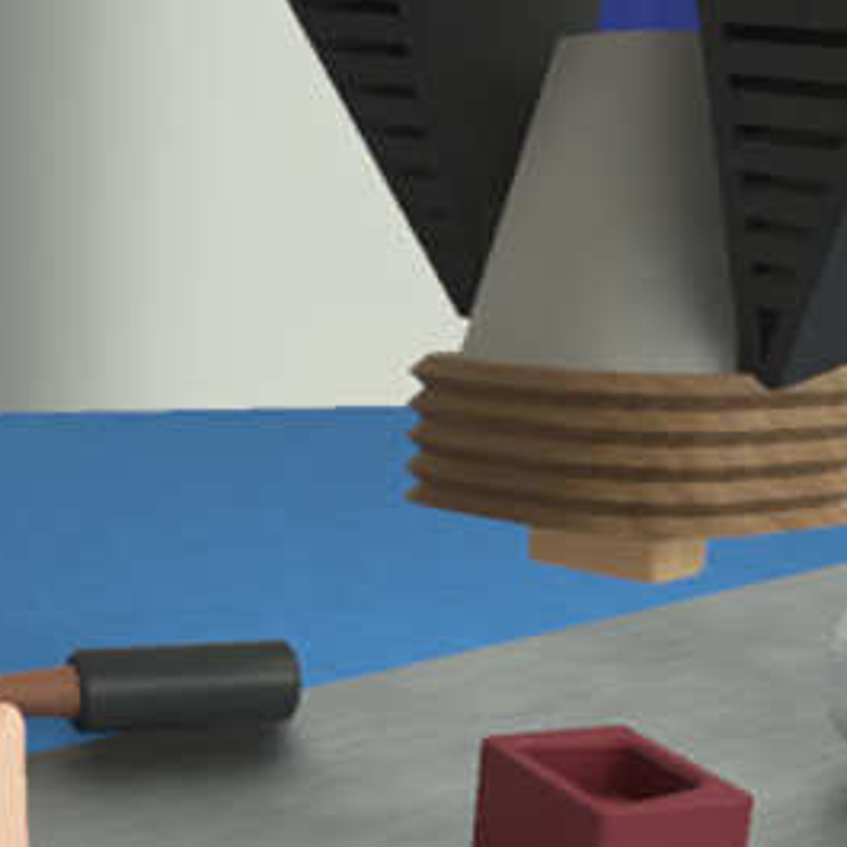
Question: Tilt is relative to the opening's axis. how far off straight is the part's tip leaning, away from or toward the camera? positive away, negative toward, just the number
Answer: -3°

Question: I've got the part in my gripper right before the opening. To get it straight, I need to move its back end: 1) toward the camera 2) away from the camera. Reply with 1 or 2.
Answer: 1

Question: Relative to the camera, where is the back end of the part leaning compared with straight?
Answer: Away from the camera

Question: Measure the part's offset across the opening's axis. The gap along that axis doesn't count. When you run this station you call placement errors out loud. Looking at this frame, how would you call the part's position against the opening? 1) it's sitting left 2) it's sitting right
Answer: 1

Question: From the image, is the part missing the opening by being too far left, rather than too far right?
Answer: Yes

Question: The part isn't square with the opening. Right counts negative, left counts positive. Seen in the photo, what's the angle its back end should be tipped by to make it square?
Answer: -2°

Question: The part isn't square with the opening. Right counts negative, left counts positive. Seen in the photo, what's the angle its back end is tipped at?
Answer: 2°
